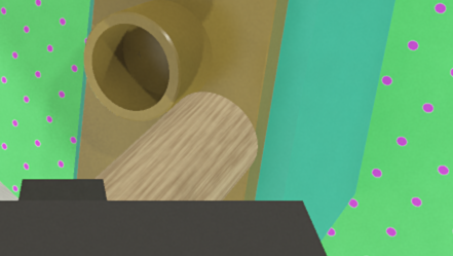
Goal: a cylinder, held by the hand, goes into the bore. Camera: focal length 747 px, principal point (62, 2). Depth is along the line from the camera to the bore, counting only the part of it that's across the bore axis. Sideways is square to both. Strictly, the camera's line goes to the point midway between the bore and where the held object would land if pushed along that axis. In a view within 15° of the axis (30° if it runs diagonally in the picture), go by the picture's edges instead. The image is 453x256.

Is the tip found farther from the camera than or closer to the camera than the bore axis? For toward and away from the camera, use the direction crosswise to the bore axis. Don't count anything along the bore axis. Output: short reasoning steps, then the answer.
Tip at (216, 131), bore at (129, 67)
Gap along the axis ≈ 6.6 mm
Pushed straight in, it lands at (230, 120)
Its miss has a component of 59.7 px closer to the camera
Scale that way ≈ 4.35 px/mm
Offset = 59.7 / 4.35 = 13.7 mm
Answer: closer
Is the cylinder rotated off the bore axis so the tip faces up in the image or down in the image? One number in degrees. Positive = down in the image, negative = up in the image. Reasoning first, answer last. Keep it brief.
Tip at (216, 131)
20 mm back along its center line: (161, 188)
If it were straight, that would be at (164, 169)
The difference has a component of 16.2 px down in the image
At about 6.42 px/mm, that's 16.2 / 6.42 = 2.5 mm
Its tail end leans asin(2.5 / 20) = 7° that way, so its tip points up in the image
Answer: -7
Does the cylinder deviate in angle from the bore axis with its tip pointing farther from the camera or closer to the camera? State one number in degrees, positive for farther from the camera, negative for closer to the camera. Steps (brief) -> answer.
Tip at (216, 131)
20 mm back along its center line: (161, 188)
If it were straight, that would be at (164, 169)
The difference has a component of 13.0 px farther from the camera
At about 5.03 px/mm, that's 13.0 / 5.03 = 2.6 mm
Its tail end leans asin(2.6 / 20) = 7° that way, so its tip points closer to the camera
Answer: -7
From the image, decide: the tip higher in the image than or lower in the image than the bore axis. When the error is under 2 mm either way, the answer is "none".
lower
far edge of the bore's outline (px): (99, 86)
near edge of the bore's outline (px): (161, 46)
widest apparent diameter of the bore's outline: 90 px
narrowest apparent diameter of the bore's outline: 74 px
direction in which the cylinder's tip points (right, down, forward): [0.59, -0.34, 0.73]
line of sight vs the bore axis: 34°
